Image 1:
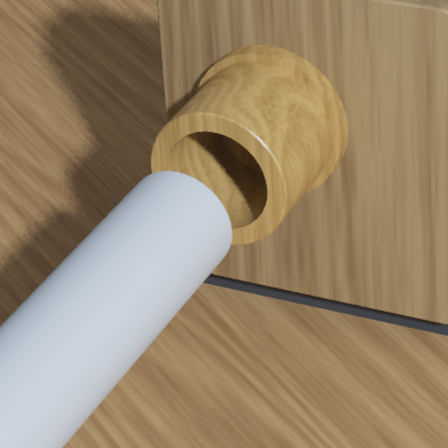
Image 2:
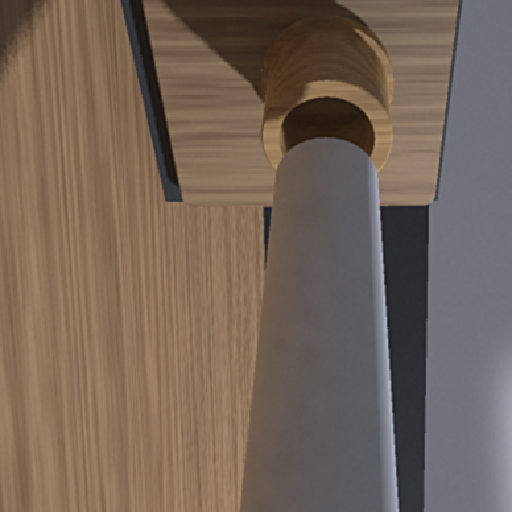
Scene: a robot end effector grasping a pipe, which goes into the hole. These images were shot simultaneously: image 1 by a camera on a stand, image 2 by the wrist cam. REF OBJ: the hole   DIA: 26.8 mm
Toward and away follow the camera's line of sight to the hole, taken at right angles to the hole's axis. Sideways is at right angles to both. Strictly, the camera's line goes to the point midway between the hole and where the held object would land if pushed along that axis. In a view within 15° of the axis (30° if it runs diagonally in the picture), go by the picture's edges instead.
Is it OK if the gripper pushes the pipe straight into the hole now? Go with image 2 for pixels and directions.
Yes. It's lined up and straight, so guide it straight in.
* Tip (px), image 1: [180, 220]
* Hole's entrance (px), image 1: [217, 180]
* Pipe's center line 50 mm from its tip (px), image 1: [74, 338]
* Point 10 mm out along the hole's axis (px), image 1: [198, 200]
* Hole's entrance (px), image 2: [327, 140]
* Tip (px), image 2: [326, 182]
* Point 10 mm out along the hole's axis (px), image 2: [326, 161]
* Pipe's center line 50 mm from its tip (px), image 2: [323, 323]
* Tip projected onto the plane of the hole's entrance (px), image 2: [326, 140]
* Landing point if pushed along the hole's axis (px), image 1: [217, 180]
